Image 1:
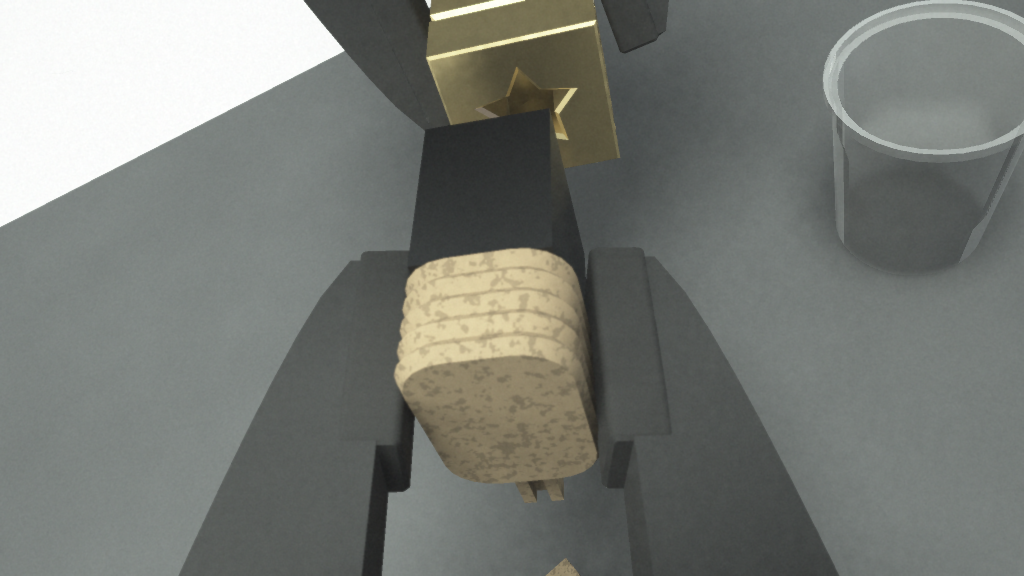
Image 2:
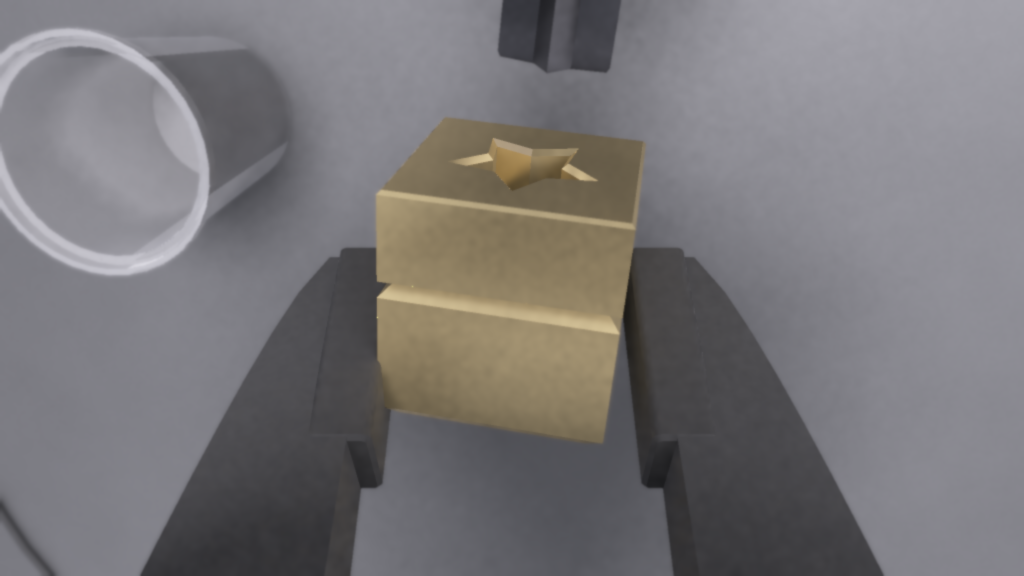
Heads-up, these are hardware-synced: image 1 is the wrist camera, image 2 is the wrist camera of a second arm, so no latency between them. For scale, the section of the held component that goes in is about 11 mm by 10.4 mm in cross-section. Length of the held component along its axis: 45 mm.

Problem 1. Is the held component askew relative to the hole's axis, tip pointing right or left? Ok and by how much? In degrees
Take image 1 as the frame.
right, 2.1 degrees
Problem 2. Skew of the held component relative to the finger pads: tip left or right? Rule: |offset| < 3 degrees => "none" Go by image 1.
none
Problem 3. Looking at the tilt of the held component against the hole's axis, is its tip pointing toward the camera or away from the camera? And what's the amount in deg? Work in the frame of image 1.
toward, 1.1 degrees
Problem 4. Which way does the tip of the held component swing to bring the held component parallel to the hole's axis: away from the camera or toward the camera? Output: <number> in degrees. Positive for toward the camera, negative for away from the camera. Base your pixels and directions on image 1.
-1.1
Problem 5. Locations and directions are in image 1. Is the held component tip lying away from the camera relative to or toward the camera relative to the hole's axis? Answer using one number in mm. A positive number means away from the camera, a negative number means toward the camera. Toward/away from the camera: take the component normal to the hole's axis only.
-1.6
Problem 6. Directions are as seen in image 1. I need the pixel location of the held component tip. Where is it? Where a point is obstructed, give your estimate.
(512, 153)
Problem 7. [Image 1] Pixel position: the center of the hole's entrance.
(528, 112)
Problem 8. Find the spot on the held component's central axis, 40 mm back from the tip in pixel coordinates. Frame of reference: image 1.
(506, 391)
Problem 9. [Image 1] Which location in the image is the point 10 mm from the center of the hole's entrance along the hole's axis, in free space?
(531, 154)
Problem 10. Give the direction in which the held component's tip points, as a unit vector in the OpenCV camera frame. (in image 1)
[0.02, -0.77, 0.64]
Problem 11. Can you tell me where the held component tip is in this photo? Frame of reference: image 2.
(555, 61)
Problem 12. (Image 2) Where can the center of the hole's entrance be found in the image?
(525, 162)
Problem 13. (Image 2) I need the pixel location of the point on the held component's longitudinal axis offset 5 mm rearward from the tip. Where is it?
(562, 8)
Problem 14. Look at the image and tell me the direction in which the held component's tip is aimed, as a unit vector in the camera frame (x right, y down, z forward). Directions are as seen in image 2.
[-0.11, 0.87, 0.47]
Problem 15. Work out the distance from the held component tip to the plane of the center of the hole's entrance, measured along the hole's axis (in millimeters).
11.5 mm
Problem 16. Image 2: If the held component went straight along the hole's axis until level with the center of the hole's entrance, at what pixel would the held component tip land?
(544, 172)
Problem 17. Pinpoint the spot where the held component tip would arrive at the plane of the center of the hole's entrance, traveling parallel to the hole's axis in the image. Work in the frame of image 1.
(510, 104)
